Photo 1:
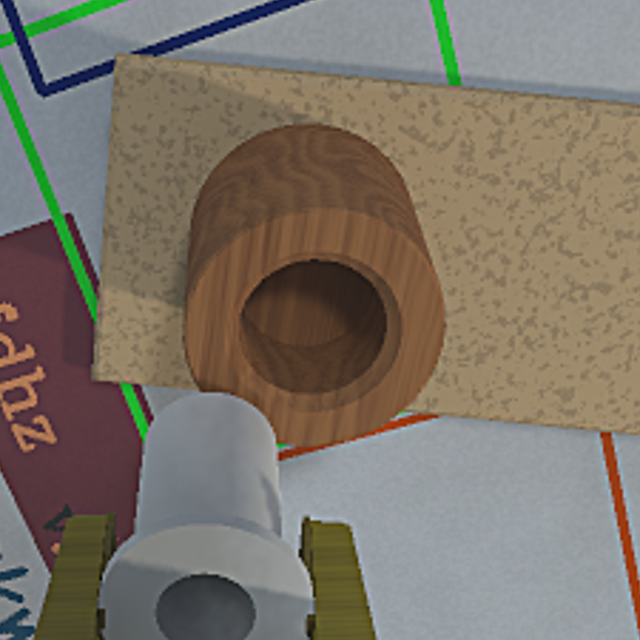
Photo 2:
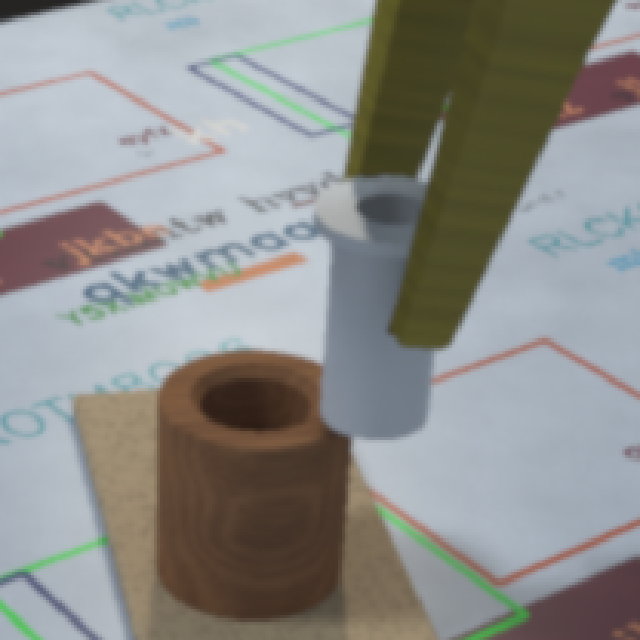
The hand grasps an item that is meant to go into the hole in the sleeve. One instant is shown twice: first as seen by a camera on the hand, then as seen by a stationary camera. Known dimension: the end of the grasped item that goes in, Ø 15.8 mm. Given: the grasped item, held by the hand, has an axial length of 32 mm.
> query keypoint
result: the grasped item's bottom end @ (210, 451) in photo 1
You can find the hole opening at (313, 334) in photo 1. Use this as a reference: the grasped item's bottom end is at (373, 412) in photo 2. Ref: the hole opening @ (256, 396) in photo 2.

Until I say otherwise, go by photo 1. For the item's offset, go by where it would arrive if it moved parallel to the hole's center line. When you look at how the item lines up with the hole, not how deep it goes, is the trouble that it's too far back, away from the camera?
Yes
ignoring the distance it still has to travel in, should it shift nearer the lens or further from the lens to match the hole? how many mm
nearer the lens, 13.6 mm
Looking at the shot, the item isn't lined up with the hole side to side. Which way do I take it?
Right
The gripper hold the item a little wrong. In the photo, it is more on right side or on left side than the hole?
Left side
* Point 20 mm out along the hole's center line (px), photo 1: (323, 420)
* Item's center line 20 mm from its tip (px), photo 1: (207, 545)
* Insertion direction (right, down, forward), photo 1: [0.07, -0.55, 0.83]
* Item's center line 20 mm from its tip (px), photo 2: (384, 288)
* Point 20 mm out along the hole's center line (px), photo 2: (261, 275)
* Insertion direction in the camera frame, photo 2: [-0.02, 0.78, 0.62]
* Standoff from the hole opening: 1.8 mm
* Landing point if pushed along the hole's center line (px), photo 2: (373, 422)
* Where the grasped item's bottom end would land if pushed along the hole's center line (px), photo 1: (210, 443)
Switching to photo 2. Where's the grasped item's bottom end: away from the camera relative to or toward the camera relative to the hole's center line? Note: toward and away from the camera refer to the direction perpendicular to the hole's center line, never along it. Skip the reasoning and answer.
Toward
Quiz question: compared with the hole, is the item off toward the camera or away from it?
Toward it
